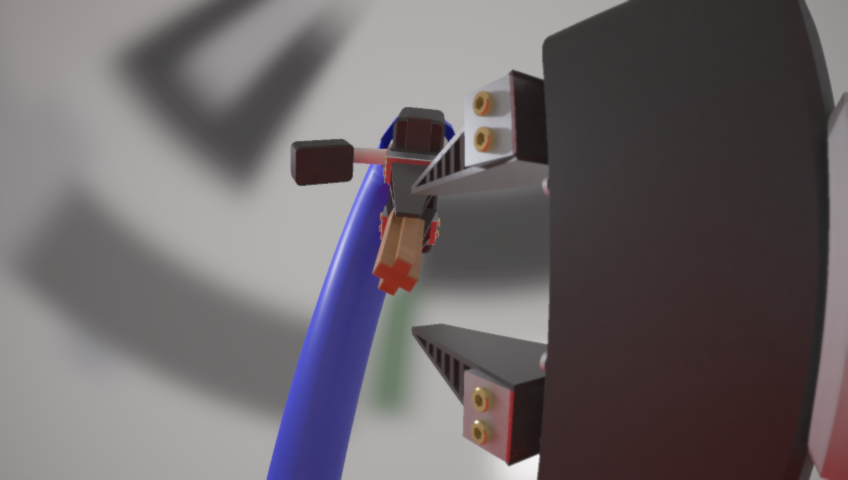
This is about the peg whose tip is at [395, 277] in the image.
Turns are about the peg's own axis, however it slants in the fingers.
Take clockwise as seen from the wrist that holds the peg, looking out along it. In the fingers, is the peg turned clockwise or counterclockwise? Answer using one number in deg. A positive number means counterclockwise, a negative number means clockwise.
24
